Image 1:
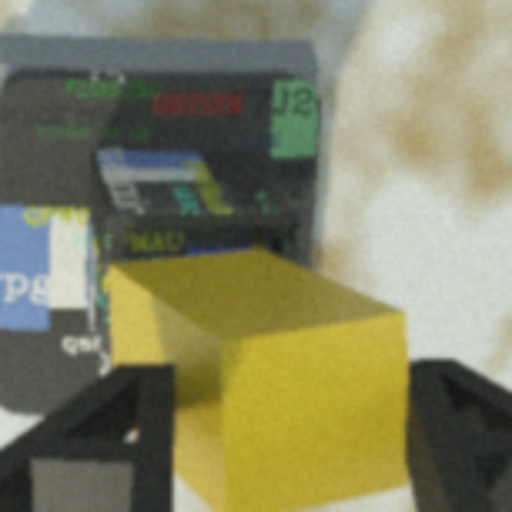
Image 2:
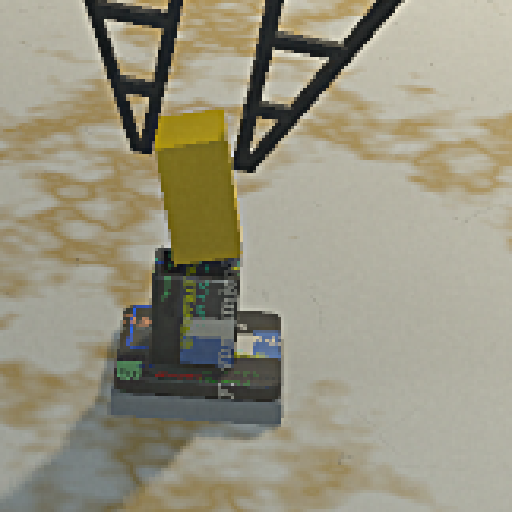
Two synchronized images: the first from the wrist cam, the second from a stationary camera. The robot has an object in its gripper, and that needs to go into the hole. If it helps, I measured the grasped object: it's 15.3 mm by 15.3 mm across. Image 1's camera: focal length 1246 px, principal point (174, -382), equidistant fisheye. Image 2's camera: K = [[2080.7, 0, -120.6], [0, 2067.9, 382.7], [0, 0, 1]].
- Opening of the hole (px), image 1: (202, 298)
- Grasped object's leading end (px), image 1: (188, 330)
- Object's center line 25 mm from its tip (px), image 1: (295, 403)
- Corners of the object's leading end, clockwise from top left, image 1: (108, 263), (259, 248), (263, 391), (114, 411)
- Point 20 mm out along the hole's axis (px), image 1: (240, 386)
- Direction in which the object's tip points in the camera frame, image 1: [-0.32, 0.28, 0.90]
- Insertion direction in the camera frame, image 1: [-0.14, 0.13, 0.98]
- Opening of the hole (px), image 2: (197, 263)
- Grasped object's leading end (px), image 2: (207, 243)
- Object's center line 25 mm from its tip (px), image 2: (192, 145)
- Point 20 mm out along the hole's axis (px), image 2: (202, 179)
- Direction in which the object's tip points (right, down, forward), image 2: [0.21, 0.82, 0.53]
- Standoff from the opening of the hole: 4 mm
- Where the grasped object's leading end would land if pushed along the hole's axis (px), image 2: (206, 261)
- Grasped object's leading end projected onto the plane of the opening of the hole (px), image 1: (181, 312)
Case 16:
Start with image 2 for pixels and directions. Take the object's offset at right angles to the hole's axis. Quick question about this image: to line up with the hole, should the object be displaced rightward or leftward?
It should be displaced leftward.
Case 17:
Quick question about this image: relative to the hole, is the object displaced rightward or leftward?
It's displaced rightward.
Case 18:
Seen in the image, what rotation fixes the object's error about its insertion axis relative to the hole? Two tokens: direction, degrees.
clockwise 2
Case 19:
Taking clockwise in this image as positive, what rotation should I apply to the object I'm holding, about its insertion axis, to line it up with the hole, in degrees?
+2°
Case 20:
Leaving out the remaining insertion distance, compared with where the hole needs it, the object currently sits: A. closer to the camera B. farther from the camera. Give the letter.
B
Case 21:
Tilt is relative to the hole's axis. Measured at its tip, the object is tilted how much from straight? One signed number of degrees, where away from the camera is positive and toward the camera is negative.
+10°
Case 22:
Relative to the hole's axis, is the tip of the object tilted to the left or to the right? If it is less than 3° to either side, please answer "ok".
Right
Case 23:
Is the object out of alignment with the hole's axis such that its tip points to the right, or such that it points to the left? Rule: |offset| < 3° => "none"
Right
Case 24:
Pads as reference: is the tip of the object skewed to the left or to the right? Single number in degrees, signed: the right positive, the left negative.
19
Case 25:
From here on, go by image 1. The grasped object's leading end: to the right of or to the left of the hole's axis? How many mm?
Left, 2 mm
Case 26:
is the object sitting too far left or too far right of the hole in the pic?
too far left
